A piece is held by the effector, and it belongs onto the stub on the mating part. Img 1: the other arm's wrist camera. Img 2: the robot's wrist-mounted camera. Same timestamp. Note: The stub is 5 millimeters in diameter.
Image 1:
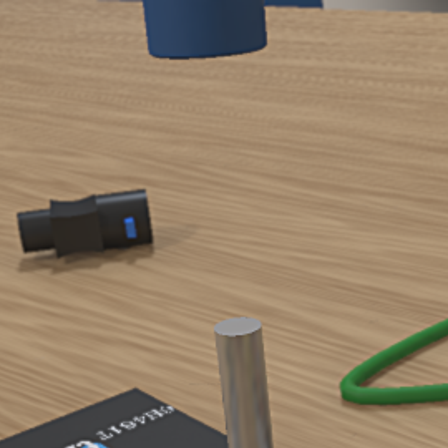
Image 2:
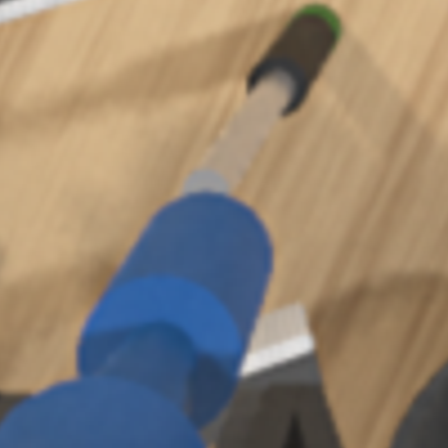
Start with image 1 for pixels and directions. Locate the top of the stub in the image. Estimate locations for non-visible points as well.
[237, 326]
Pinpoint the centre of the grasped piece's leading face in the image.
[208, 51]
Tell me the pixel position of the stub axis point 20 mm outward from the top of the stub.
[216, 136]
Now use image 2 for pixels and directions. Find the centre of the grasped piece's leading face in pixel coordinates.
[205, 258]
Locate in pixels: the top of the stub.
[205, 192]
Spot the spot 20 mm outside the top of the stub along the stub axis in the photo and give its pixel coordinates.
[163, 255]
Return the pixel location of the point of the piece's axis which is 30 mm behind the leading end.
[134, 412]
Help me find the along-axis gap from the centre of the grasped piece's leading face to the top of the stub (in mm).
27.2 mm
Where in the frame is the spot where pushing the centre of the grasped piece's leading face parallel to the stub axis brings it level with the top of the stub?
[255, 173]
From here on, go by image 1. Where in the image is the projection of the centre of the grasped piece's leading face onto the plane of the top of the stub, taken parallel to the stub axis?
[236, 307]
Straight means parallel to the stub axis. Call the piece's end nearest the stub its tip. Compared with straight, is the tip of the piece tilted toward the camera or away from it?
The tip is tilted 1.9° toward the camera.
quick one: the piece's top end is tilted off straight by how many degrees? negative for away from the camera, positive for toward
-1.9°
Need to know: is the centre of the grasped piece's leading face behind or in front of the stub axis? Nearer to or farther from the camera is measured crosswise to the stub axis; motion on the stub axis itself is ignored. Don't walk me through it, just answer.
behind
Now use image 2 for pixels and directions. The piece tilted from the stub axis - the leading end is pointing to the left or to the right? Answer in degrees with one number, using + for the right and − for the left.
-2.1
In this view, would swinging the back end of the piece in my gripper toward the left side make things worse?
No
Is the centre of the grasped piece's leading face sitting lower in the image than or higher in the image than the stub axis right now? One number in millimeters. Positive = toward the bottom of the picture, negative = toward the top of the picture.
-2.1
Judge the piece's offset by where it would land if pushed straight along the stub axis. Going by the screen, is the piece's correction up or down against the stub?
The correction is down on the screen.
